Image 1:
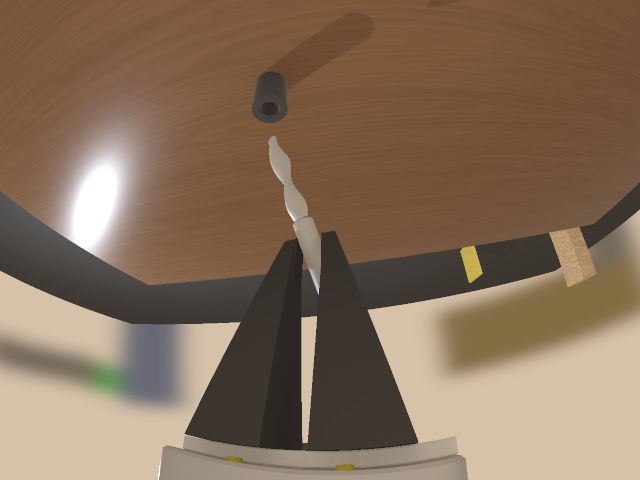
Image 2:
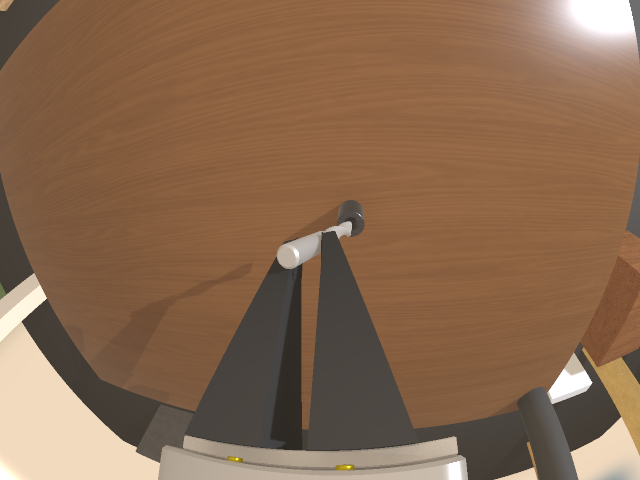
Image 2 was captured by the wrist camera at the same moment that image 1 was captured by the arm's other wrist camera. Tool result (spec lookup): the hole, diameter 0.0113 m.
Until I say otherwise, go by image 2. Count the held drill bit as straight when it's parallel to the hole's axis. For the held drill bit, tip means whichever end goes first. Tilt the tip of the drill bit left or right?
Left
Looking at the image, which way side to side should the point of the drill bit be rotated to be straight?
Left
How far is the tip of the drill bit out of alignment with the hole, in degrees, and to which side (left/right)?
15 degrees, right
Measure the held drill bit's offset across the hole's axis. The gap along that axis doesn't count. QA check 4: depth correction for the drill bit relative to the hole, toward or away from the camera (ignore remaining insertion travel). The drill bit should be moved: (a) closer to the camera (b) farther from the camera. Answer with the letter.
b
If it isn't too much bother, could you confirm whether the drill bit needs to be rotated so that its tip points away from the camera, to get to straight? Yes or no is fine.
No
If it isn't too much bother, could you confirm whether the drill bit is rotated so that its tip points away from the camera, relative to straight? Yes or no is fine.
Yes
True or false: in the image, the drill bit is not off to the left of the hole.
False
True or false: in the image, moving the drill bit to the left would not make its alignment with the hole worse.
False
